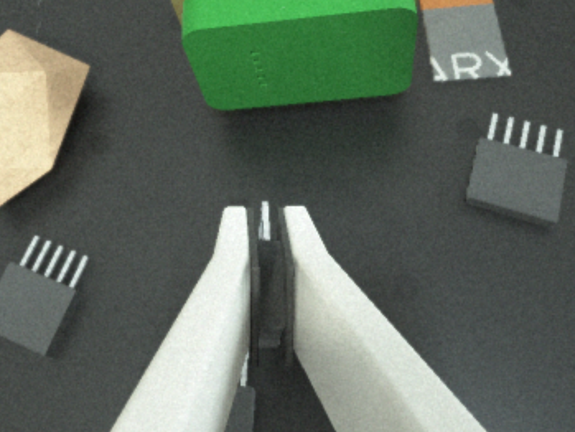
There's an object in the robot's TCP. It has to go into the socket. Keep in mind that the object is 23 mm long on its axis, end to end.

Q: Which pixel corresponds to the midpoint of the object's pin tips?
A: x=263, y=215
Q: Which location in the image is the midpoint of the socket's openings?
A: x=258, y=69
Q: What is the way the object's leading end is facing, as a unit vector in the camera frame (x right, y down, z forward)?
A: [-0.01, -0.84, 0.54]
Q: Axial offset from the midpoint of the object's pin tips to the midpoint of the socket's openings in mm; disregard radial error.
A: 33.6 mm
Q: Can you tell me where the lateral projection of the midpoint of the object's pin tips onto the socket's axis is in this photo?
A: x=266, y=216
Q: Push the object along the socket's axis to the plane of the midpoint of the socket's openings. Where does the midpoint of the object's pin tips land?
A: x=256, y=68
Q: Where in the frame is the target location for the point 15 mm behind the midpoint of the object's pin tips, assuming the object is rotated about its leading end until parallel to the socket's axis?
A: x=267, y=294
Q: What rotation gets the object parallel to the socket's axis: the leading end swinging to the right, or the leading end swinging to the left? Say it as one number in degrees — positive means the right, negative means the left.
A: 0
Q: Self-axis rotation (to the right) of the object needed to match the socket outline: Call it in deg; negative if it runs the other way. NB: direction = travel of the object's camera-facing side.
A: -10
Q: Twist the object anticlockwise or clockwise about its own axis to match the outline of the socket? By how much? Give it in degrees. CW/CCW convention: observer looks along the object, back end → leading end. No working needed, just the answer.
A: 10° anticlockwise
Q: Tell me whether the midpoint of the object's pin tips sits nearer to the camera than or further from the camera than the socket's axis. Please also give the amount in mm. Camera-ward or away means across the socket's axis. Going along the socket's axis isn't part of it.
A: 0.5 mm nearer
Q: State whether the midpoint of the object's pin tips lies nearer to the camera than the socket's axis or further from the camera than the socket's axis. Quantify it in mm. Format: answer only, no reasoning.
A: 0.5 mm nearer
